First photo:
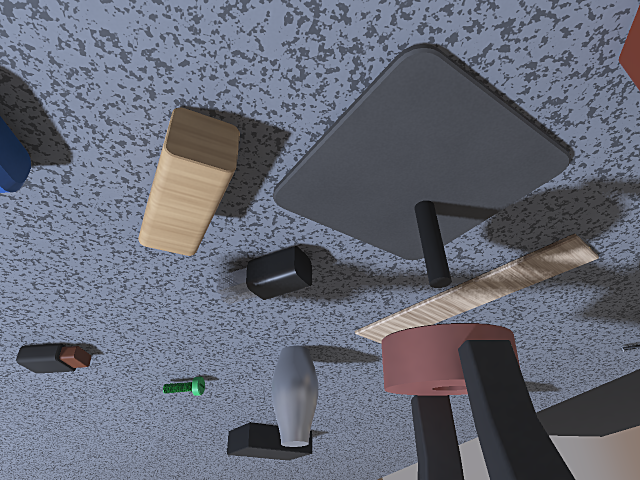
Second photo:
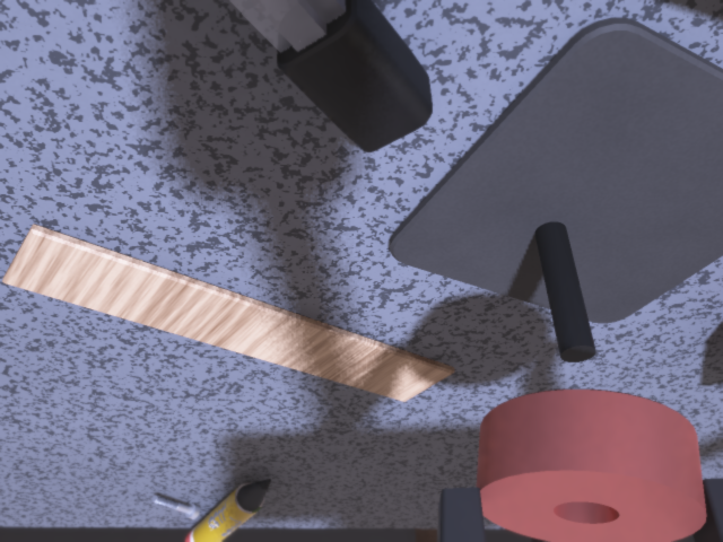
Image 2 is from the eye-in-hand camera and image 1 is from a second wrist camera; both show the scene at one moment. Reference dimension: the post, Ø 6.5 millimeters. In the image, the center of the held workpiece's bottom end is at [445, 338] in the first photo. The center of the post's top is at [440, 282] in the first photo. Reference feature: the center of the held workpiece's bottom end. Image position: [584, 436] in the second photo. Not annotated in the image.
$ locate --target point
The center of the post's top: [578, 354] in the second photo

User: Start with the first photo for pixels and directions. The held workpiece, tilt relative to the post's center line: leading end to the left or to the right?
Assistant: Right
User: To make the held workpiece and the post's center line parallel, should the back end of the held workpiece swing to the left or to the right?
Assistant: Right
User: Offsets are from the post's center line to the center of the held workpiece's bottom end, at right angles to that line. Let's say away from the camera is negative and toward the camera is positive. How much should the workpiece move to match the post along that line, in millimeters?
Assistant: +1.8 mm
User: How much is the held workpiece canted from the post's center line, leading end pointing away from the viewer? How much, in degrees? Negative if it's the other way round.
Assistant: -9.5
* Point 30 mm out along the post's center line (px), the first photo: [462, 384]
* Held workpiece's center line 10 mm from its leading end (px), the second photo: [585, 493]
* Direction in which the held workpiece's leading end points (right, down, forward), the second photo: [0.15, -0.81, 0.57]
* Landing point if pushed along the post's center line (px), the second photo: [566, 352]
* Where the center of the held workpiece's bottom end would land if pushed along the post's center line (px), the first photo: [434, 286]
